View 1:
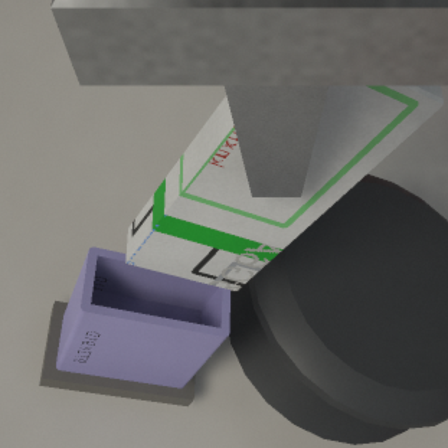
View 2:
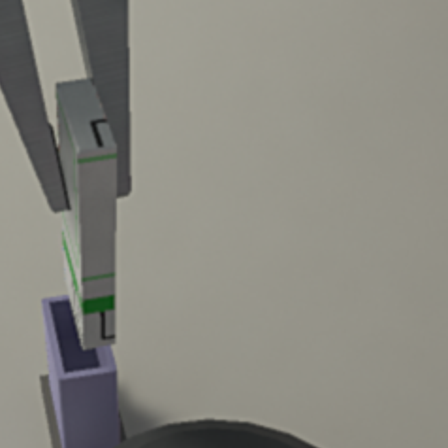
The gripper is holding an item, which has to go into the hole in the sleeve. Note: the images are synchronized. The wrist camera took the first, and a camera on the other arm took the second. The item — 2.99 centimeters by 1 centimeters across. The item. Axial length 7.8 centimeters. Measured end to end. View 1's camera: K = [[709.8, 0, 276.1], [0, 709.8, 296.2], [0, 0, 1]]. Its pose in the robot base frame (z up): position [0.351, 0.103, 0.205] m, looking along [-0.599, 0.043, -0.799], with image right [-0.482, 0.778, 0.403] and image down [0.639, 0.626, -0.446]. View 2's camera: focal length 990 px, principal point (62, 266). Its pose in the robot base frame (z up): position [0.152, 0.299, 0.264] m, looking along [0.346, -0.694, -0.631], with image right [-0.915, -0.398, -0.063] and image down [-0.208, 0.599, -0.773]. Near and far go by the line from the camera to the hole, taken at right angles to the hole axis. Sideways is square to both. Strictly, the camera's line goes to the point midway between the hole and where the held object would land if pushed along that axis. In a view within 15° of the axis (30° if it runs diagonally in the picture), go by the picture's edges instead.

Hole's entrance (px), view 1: (160, 292)
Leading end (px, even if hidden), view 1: (182, 261)
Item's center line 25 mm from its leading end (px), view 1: (229, 210)
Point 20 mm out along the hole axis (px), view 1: (183, 254)
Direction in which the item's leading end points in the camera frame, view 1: [-0.52, 0.42, 0.74]
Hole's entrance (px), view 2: (77, 332)
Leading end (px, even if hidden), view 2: (89, 311)
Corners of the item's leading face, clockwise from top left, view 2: (66, 280), (93, 276), (113, 344), (84, 349)
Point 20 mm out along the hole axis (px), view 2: (74, 285)
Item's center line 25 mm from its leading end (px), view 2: (88, 256)
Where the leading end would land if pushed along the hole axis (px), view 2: (90, 336)
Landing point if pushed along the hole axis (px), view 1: (170, 281)

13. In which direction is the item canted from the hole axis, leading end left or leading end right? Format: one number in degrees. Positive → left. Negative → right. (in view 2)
1

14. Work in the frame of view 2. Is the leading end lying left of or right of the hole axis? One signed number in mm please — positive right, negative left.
4.2

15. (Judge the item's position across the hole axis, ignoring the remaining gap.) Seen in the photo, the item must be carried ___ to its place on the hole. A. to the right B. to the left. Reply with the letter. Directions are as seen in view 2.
B

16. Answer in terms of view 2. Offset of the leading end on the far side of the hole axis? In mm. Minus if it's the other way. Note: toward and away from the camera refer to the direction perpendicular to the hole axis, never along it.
-2.1

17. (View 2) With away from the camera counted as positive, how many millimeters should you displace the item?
2.1 mm

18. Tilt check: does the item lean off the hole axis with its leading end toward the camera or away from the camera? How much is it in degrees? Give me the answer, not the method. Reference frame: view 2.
Away, 7°

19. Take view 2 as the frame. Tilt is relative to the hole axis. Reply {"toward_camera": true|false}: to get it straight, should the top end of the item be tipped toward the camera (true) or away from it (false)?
{"toward_camera": false}

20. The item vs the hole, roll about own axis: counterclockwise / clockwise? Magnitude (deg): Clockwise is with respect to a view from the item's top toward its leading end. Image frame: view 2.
Counterclockwise, 2°

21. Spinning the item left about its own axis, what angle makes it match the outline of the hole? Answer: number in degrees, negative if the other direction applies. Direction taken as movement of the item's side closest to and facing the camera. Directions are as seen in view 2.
2

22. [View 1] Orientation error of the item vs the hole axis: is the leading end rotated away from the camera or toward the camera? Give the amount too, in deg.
Toward, 3°

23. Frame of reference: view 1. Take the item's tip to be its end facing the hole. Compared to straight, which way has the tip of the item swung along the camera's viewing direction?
Toward the camera
